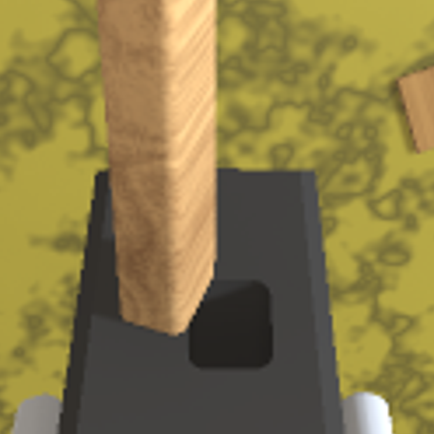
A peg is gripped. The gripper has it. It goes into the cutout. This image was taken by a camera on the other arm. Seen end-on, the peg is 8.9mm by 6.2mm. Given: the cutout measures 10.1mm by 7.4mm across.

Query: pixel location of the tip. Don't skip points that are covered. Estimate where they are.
[168, 291]
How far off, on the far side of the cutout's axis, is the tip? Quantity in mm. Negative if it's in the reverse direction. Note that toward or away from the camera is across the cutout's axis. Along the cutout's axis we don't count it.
3.6
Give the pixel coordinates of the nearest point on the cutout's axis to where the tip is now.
[230, 321]
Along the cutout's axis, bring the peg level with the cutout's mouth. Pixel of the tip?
[168, 292]
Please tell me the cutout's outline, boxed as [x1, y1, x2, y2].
[186, 280, 274, 369]
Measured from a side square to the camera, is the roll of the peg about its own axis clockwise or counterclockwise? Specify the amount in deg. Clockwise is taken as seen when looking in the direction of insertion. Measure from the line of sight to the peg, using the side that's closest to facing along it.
clockwise, 24.7°
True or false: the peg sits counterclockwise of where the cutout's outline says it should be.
False.
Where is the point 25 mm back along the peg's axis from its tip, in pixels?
[160, 68]
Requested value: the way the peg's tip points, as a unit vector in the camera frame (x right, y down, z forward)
[-0.03, 0.79, 0.61]
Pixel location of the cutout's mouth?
[230, 322]
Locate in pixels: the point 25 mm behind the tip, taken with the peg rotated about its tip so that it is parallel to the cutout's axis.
[160, 68]
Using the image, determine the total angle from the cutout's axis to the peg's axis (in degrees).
0.0°
